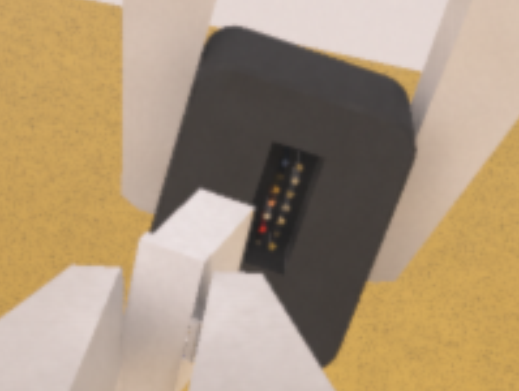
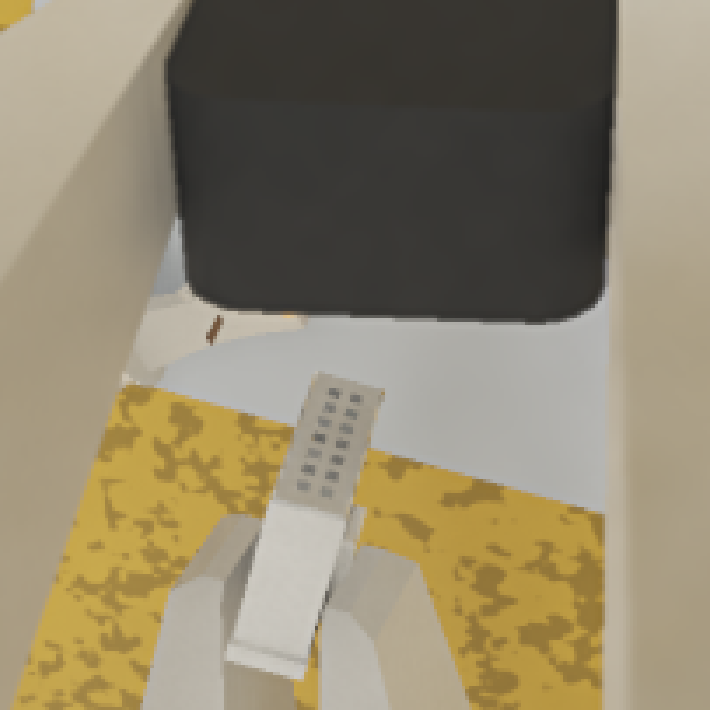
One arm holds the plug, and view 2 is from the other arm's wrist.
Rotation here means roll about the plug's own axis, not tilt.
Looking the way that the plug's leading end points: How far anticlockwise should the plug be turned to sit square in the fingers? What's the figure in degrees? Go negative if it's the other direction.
+12
